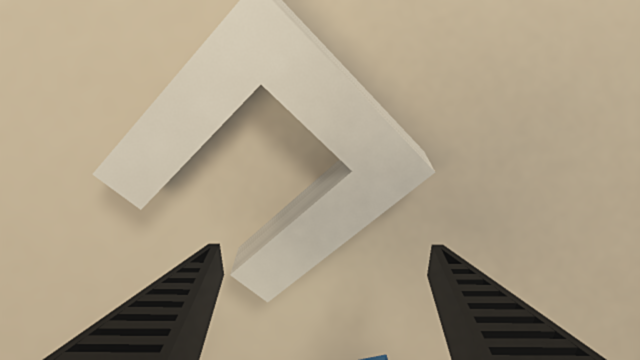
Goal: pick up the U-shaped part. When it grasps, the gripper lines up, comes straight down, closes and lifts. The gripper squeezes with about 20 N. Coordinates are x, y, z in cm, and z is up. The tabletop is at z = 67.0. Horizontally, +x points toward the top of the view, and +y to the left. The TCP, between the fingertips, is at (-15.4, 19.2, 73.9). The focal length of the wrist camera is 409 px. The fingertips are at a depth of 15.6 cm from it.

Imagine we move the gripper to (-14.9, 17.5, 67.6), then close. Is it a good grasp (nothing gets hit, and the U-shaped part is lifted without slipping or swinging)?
Yes
